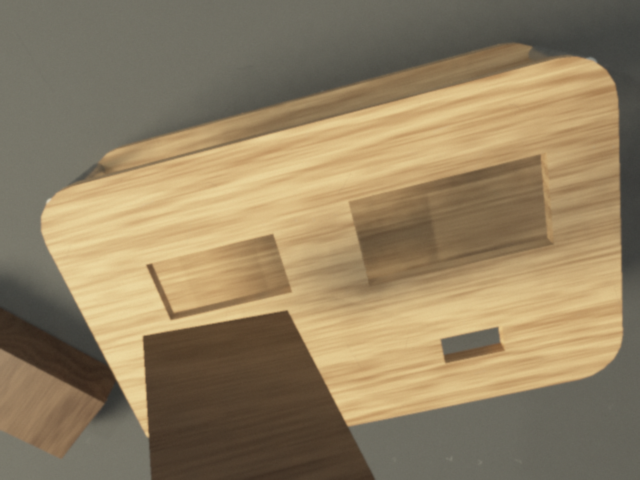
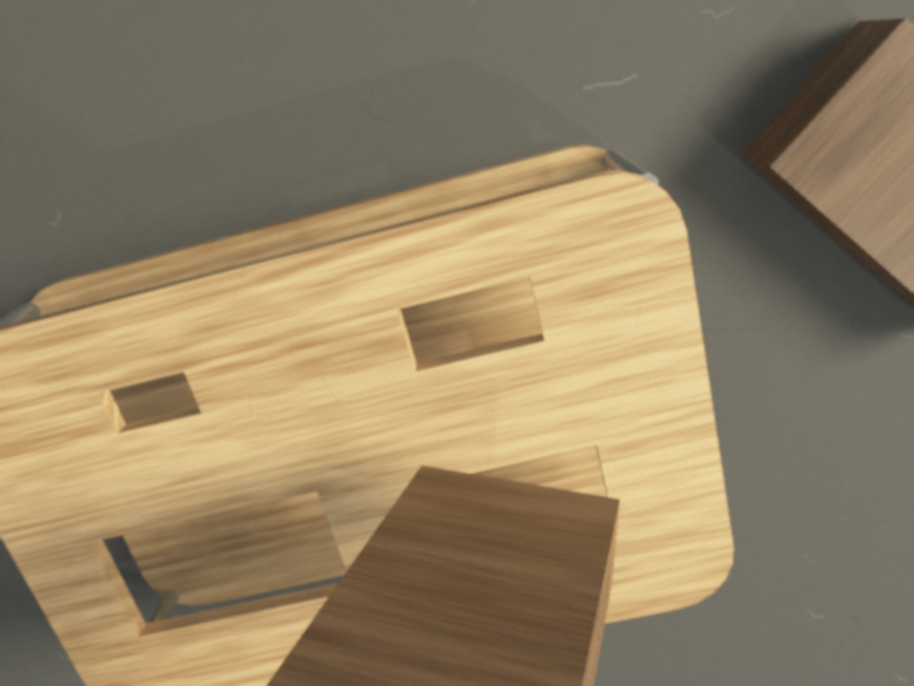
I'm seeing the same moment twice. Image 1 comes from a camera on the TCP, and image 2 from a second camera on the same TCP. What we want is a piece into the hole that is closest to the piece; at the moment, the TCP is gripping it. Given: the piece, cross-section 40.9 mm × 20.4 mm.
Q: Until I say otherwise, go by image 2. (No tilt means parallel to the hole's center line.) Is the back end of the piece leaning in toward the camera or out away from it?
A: toward
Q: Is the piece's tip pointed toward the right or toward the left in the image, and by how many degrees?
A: Toward the right, 17°
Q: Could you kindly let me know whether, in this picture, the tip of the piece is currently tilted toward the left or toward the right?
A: The tip is tilted toward the right.
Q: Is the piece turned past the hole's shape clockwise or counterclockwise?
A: clockwise
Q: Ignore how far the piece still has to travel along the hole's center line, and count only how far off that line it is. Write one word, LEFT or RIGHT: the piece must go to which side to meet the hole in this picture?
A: RIGHT
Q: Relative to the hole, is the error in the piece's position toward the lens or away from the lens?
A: Toward the lens
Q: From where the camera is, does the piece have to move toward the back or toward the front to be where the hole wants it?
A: back
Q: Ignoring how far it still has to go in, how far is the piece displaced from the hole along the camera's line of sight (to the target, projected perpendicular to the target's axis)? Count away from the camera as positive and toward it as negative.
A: -11 mm
